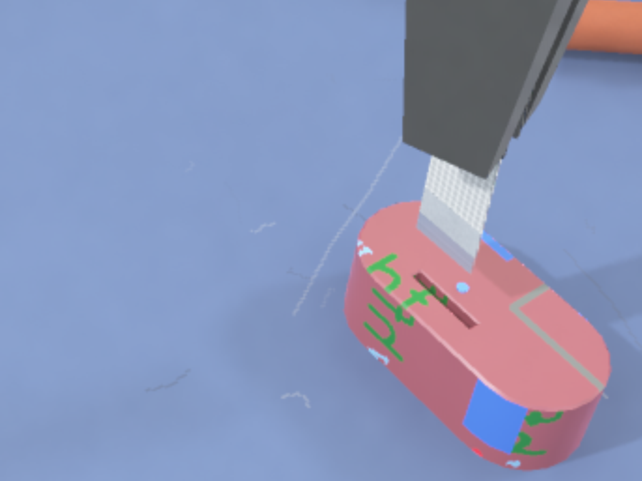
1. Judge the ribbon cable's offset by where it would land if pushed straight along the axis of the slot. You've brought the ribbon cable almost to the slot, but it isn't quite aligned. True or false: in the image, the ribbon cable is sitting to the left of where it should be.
True
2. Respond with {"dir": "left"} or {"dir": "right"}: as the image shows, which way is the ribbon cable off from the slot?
{"dir": "left"}
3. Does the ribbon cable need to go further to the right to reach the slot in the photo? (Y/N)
Y
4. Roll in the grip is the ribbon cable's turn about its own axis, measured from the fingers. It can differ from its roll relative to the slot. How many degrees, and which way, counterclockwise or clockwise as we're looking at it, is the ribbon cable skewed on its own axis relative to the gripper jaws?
20 degrees clockwise
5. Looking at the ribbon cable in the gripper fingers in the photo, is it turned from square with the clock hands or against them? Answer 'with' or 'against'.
with
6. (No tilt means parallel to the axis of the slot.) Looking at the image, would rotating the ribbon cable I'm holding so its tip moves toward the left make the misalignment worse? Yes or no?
No
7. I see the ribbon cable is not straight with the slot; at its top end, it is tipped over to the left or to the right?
It is tipped to the left.
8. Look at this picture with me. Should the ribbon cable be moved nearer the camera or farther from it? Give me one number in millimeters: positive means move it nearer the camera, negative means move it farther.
+1 mm
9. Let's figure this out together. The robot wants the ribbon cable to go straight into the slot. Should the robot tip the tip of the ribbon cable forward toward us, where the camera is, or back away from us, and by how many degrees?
Forward toward us, 2 degrees.
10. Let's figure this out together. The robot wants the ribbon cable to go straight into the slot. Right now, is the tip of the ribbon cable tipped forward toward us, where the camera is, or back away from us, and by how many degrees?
Back away from us, 2 degrees.
